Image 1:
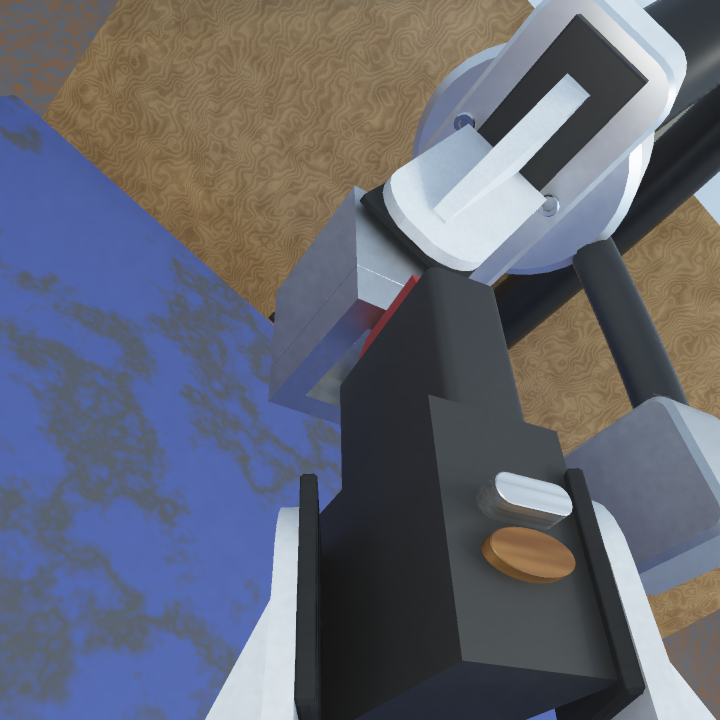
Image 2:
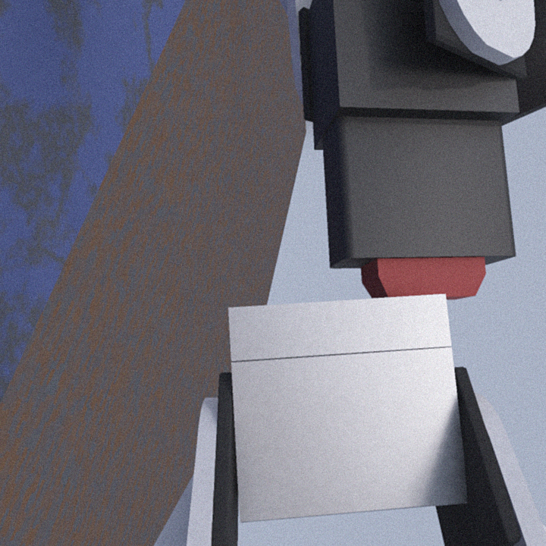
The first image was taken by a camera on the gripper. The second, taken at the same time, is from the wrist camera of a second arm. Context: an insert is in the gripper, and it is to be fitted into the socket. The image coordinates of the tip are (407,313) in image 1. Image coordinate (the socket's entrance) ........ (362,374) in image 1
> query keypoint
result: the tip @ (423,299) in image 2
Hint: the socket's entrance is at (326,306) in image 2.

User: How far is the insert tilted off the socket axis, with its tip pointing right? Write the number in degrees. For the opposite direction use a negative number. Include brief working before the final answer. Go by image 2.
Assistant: Tip at (423,299)
30 mm back along its center line: (408,113)
If it were straight, that would be at (403,113)
The difference has a component of 4.6 px right
At about 6.45 px/mm, that's 4.6 / 6.45 = 0.7 mm
Its rear end leans asin(0.7 / 30) = 1° that way, so its tip points left
So: -1

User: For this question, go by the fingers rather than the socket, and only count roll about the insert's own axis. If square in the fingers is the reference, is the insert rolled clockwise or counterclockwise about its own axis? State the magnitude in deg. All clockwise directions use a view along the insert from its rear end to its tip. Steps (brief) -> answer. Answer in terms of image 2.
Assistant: Across its tip, its midline runs from (381,300) to (464,297)
Square in the fingers, that would run from (392,298) to (451,299)
So it's rolled about 25° clockwise
So: clockwise, 25°

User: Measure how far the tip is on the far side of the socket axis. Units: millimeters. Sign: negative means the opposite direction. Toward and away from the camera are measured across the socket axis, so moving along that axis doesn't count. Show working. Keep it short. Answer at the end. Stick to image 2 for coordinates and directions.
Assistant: Image 2: tip at (423,299), socket at (326,306)
Image 1: tip at (407,313), socket at (362,374)
Let g be the gap along the axis, d the offset away from image 2's camera, and s the offset to the right in image 2
s ≈ 14.3 mm
In image 2 it looks 0.0 mm out along the axis: 1.0 g - 0.06 d + 0.01 s = 0.0
In image 1 it looks 6.8 mm across the axis (right is positive): -0.67 d + 0.74 s = 6.8
Solving: g = 0.2 mm, d = 5.6 mm
So: 5.6

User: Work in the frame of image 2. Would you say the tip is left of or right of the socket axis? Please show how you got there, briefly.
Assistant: Tip at (423,299), socket at (326,306)
Gap along the axis ≈ 0.3 mm
Pushed straight in, it lands at (423,301)
Its miss has a component of 97.1 px right
Scale that way ≈ 6.8 px/mm
Offset = 97.1 / 6.8 = 14.3 mm
So: right

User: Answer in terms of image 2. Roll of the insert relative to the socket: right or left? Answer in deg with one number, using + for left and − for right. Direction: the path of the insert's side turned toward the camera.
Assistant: -6

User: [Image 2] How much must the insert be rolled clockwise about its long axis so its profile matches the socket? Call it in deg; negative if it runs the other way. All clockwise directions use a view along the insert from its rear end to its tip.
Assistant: 6

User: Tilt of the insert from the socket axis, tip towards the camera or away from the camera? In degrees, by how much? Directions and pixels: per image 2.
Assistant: towards, 1°
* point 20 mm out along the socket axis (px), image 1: (365,486)
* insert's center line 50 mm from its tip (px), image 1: (451,693)
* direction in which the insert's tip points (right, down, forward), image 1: [-0.04, -0.76, 0.65]
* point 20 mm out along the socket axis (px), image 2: (316,175)
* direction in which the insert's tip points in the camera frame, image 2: [0.04, 0.99, -0.14]
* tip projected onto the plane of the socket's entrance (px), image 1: (407,312)

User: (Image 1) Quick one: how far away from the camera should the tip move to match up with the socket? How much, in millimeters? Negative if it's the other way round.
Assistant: 13.5

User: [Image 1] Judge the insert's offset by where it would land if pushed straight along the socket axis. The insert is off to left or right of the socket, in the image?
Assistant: Right

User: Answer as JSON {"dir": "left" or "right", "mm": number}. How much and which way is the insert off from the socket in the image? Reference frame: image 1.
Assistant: {"dir": "right", "mm": 7.4}
